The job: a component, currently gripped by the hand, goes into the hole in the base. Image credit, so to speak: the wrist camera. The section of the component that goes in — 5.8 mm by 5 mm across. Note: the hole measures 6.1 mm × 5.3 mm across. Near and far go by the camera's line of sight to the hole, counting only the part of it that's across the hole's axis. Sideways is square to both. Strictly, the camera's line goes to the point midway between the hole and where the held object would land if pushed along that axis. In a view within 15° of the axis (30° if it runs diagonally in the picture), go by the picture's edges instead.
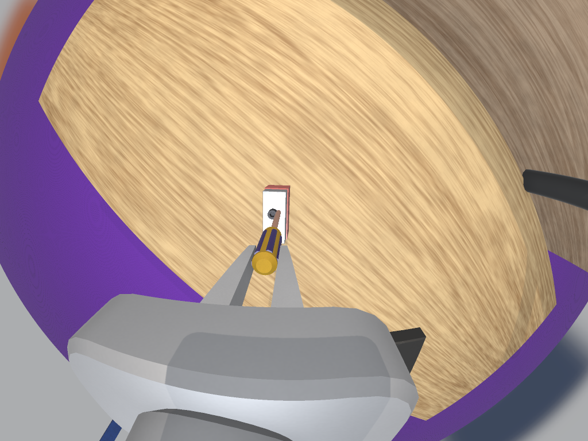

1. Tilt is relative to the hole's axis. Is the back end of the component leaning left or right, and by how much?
Right, 3°

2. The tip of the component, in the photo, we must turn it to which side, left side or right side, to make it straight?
right

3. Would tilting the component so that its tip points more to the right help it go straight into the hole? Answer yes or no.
yes

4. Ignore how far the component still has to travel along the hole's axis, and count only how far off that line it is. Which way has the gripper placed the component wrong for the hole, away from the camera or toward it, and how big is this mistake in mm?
Toward the camera, 7 mm.

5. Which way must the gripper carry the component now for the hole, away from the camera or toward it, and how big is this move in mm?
Away from the camera, 7 mm.

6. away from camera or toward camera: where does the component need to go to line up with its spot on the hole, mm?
away from camera, 7 mm

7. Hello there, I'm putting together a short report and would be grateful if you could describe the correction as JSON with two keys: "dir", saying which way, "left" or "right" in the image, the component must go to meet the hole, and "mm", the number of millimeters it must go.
{"dir": "left", "mm": 5}

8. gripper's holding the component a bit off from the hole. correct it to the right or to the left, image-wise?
to the left
